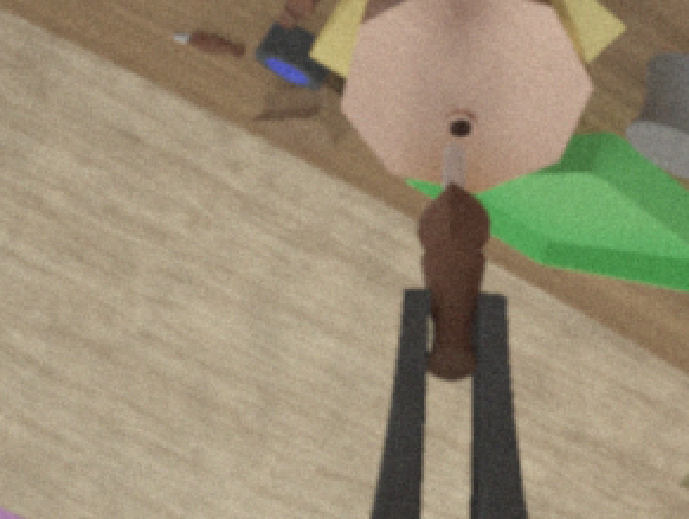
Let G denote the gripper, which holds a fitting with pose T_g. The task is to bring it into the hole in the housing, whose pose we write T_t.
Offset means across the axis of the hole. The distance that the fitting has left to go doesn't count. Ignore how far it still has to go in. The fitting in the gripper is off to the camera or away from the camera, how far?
To the camera, 9 mm.

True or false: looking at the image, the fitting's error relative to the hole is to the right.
False
